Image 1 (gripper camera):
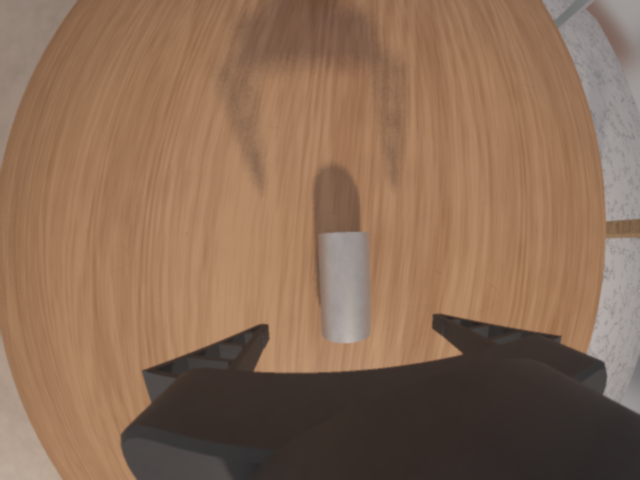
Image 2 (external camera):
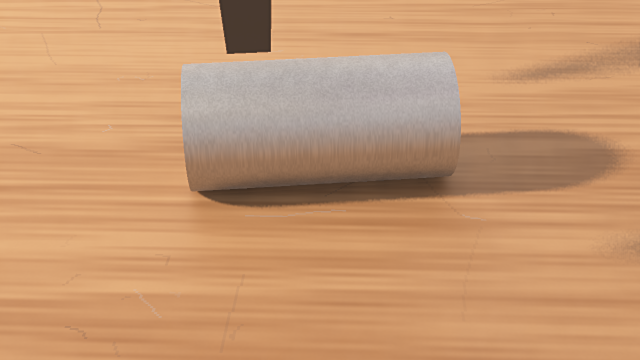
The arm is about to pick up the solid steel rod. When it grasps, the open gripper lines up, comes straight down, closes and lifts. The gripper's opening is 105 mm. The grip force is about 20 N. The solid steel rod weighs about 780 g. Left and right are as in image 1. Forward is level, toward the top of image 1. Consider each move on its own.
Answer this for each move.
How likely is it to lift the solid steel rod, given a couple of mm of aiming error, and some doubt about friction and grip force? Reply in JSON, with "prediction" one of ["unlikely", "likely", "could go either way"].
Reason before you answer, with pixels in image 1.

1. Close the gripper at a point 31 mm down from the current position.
Open fingertips: [276, 317] and [415, 309]
Their height above the table: 37 mm
Way in: clear.
The fingers overlap it by 3 mm from their tips.
They meet a corner or a slope.
That's too steep for friction to hold.
Answer: {"prediction": "unlikely"}

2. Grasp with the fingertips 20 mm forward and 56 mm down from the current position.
Open fingertips: [281, 284] and [405, 279]
Their height above the table: 11 mm
Way in: clear.
The fingers overlap it by 28 mm from their tips.
Width at the pads: 39 mm
Once gripped, the pads press on it head-on.
Weight: about 780 g
Center of mass: [345, 285], 1 mm horizontally from the middle of where it's gripped
The pads can hold that.
Answer: {"prediction": "likely"}

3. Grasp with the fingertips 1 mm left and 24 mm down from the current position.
Open fingertips: [274, 320] and [417, 312]
Their height above the table: 43 mm
Way in: clear.
Between the pads: nothing. They close 3 mm short of it.
Answer: {"prediction": "unlikely"}
